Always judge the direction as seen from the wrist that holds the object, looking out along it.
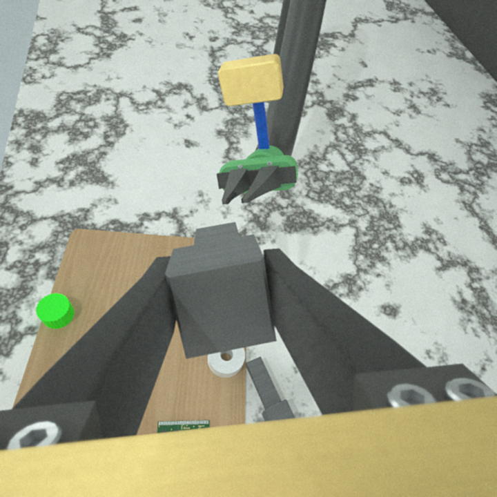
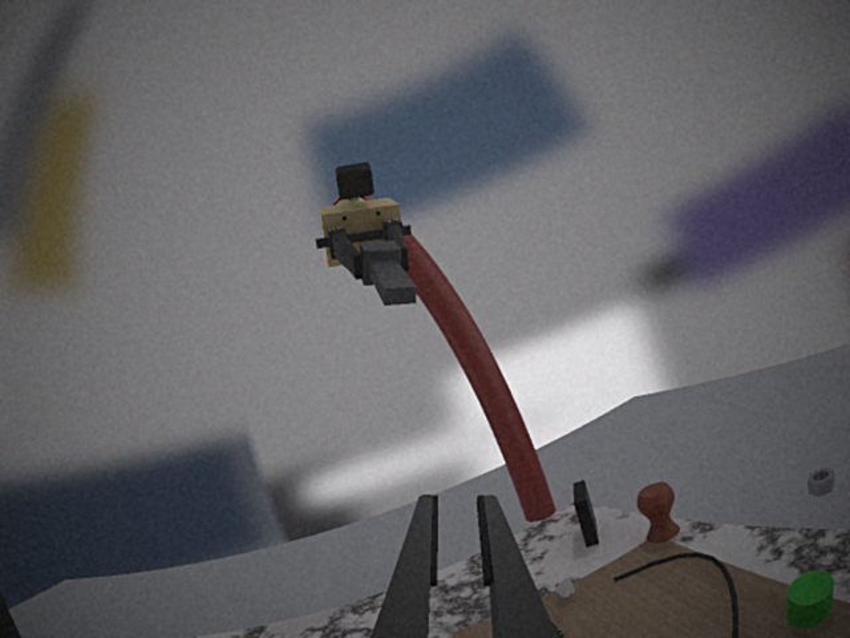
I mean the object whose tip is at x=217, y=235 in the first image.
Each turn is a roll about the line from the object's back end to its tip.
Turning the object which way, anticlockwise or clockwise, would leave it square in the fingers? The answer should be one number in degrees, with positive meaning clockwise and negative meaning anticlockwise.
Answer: 7
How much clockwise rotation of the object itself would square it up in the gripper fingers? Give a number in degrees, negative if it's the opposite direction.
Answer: 7
